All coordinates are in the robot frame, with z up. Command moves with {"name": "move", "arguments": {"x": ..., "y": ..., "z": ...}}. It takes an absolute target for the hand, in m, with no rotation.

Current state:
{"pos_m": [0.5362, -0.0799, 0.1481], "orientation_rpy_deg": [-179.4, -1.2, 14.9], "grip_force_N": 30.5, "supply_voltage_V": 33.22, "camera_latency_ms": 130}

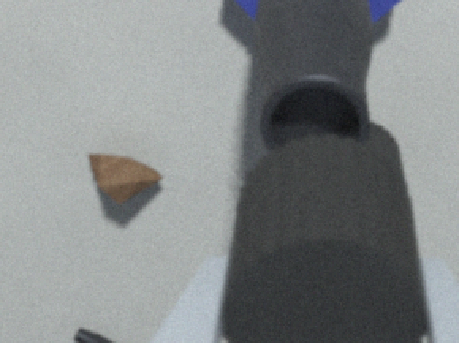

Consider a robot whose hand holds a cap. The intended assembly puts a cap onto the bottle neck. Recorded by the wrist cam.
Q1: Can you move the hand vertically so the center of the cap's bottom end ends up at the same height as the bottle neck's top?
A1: {"name": "move", "arguments": {"x": 0.5362, "y": -0.0799, "z": 0.1098}}
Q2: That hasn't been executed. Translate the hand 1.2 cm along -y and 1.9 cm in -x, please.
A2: {"name": "move", "arguments": {"x": 0.5172, "y": -0.0919, "z": 0.1481}}
